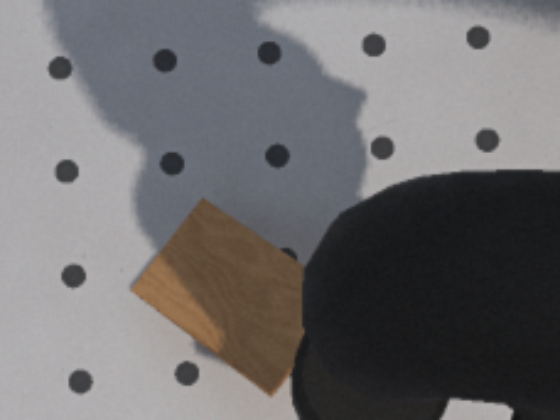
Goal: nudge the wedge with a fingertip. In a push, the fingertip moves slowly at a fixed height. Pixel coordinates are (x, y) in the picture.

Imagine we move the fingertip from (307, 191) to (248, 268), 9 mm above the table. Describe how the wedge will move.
It slides, and turns counterclockwise by about 20° (seen from above).
